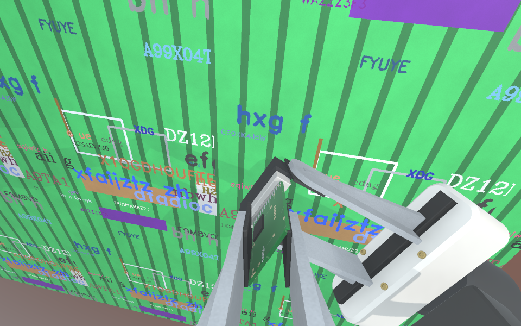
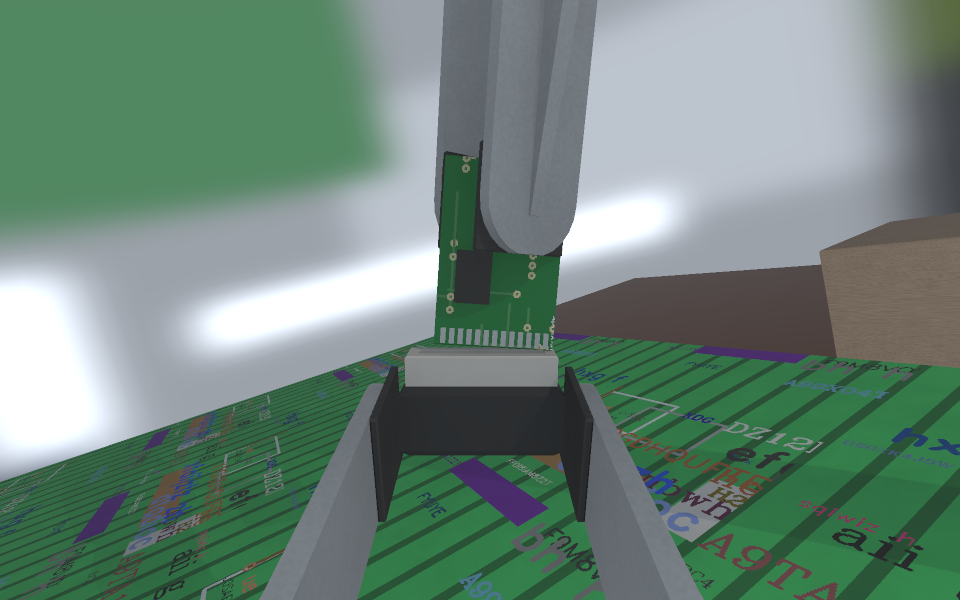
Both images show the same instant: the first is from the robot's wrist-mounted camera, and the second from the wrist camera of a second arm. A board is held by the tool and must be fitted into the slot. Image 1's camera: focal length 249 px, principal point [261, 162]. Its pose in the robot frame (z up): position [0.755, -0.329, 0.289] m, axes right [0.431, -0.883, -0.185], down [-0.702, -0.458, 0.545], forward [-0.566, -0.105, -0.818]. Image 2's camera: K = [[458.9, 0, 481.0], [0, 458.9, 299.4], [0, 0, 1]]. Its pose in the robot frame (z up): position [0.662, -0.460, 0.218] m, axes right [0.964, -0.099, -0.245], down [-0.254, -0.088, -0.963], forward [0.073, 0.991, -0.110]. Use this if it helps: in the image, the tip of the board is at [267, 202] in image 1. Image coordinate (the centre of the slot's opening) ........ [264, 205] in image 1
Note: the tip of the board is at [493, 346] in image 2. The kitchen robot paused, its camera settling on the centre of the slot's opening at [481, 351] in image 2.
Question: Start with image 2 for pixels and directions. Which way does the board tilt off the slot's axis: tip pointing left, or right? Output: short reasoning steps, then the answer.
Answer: Tip at [493, 346]
20 mm back along its center line: [499, 261]
If it were straight, that would be at [493, 261]
The difference has a component of 6.2 px right
At about 4.37 px/mm, that's 6.2 / 4.37 = 1.4 mm
Its back end leans asin(1.4 / 20) = 4° that way, so its tip points left
=> left
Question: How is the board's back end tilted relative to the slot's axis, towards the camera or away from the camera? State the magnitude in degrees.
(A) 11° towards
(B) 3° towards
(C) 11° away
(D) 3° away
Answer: D
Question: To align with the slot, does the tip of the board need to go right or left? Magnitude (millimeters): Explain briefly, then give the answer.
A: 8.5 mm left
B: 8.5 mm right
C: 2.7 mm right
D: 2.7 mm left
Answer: Tip at [493, 346], slot at [481, 351]
Gap along the axis ≈ 1.2 mm
Pushed straight in, it lands at [493, 351]
Its miss has a component of 11.6 px right
Scale that way ≈ 4.26 px/mm
Offset = 11.6 / 4.26 = 2.7 mm
=> D
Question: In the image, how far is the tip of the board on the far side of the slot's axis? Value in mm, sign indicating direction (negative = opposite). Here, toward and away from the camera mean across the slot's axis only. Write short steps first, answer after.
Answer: Image 2: tip at [493, 346], slot at [481, 351]
Image 1: tip at [267, 202], slot at [264, 205]
Let g be the gap along the axis, d the offset away from image 2's camera, and s the offset to the right in image 2
s ≈ 2.7 mm
In image 2 it looks 1.1 mm out along the axis: 0.97 g + 0.26 d = 1.1
In image 1 it looks 1.5 mm across the axis (right is positive): -0.83 d + 0.55 s = 1.5
Solving: g = 1.1 mm, d = 0.0 mm
=> 0.0
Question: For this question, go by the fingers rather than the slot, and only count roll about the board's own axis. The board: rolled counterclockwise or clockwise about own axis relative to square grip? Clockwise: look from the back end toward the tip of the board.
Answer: clockwise
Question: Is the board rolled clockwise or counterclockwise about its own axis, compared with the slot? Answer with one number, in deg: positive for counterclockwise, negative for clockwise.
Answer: +3
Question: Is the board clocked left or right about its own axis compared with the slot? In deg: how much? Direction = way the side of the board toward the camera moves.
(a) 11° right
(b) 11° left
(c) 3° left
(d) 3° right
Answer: d
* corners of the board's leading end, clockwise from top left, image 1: [280, 180], [283, 182], [255, 224], [253, 222]
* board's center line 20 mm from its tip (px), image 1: [267, 223]
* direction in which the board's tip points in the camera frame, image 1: [0.03, -0.30, 0.95]
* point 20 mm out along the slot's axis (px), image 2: [481, 266]
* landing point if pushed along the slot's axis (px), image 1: [267, 201]
